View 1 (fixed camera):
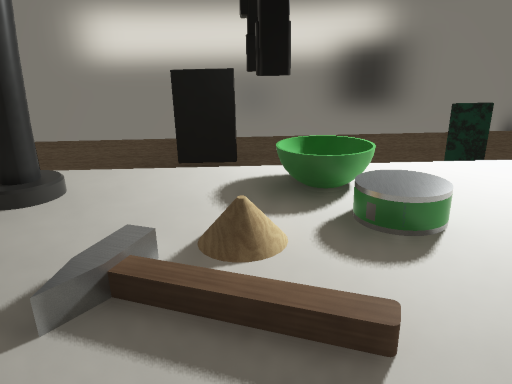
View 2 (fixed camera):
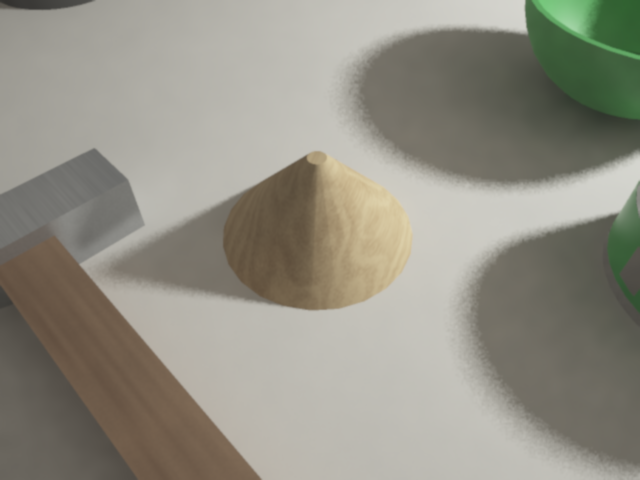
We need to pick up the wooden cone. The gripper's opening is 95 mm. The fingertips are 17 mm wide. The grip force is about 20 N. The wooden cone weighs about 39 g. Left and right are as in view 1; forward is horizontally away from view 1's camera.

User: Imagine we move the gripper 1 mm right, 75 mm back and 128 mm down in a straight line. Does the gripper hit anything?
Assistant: Yes.
